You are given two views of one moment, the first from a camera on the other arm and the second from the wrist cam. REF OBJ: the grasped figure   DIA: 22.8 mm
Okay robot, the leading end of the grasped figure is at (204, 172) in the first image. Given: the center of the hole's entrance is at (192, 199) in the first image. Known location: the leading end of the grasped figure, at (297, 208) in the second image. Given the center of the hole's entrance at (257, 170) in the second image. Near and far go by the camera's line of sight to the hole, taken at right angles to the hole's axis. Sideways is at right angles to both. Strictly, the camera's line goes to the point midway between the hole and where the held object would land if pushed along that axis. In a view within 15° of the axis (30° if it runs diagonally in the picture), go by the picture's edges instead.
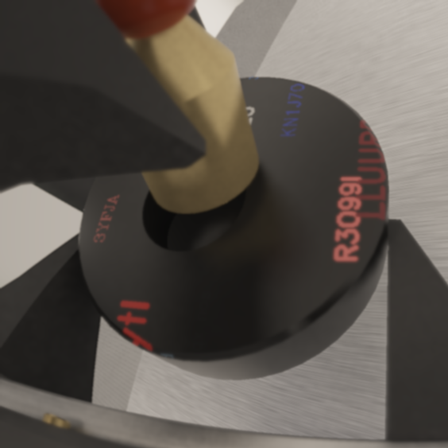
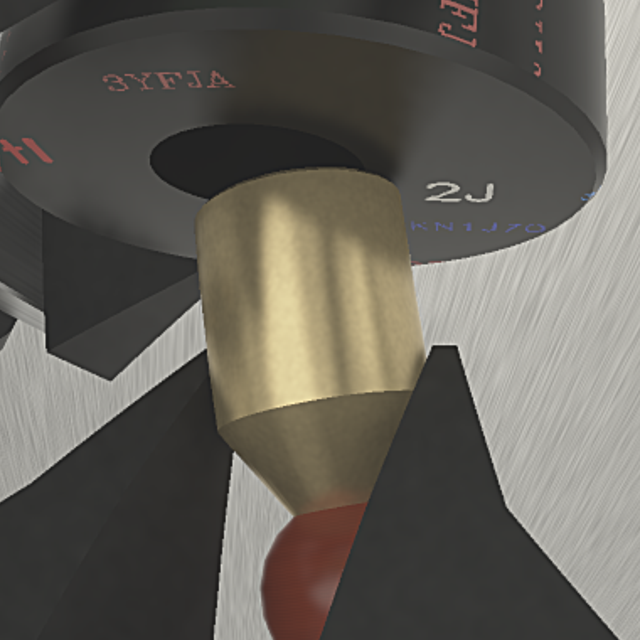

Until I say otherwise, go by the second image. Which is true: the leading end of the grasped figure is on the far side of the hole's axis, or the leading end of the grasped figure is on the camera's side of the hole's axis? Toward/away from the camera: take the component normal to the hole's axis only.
Far side
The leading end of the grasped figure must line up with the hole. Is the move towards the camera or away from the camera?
Towards
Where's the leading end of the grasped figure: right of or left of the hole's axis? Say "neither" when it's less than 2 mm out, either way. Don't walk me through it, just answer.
Right
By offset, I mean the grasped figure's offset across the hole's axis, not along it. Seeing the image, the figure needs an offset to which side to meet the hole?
The left
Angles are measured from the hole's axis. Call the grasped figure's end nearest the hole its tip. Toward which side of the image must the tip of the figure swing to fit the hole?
Right
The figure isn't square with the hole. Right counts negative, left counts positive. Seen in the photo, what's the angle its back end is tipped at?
-10.6°
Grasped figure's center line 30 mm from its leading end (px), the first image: (158, 36)
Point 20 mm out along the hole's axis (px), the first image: (150, 134)
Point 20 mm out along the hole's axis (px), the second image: (242, 356)
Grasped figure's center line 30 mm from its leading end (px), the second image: (338, 486)
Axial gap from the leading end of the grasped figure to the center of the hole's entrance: 3 mm
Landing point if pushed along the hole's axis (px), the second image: (299, 180)
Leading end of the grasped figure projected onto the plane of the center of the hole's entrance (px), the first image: (210, 182)
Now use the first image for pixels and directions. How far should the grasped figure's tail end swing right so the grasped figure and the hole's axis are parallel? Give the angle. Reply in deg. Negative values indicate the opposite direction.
-6.9
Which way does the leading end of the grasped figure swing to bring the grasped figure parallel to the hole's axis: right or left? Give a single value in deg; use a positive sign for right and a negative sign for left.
6.9
